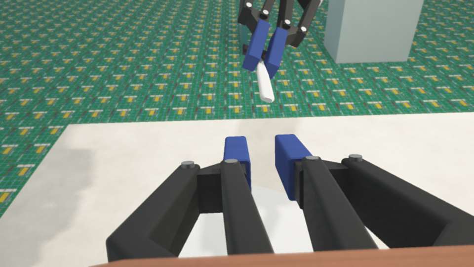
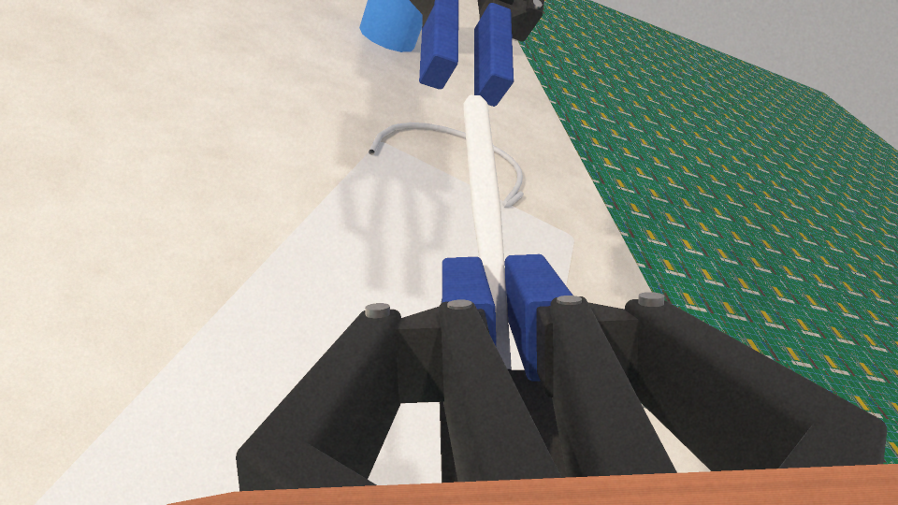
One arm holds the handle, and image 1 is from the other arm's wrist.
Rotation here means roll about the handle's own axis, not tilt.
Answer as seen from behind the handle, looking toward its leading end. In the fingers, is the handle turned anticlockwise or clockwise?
Clockwise
